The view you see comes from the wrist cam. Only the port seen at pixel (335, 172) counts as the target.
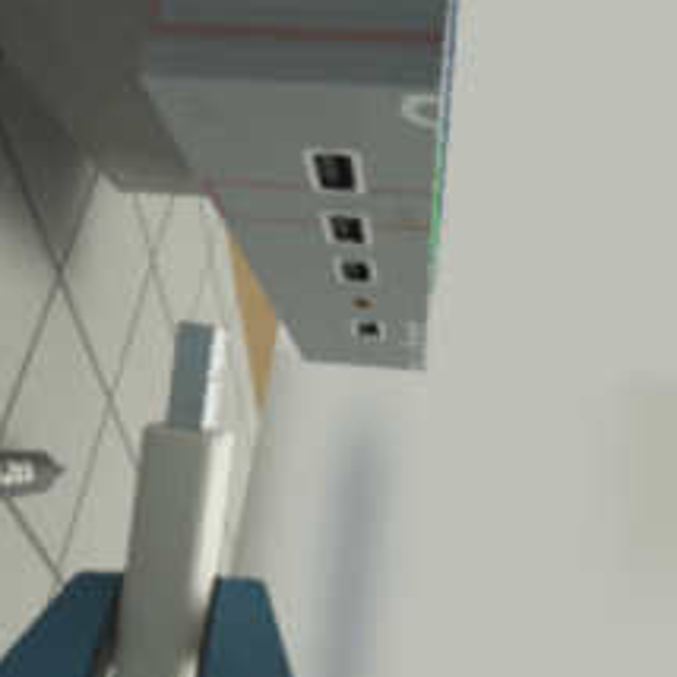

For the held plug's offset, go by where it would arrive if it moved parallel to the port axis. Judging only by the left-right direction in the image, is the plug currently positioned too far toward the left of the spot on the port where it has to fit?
Yes
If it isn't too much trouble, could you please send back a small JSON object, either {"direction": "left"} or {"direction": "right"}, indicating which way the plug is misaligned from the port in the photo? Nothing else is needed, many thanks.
{"direction": "left"}
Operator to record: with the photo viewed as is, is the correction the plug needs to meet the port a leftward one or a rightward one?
Rightward
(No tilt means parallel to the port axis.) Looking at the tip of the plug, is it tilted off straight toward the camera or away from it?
Toward
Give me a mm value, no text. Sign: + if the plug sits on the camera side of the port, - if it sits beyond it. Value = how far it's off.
9.2
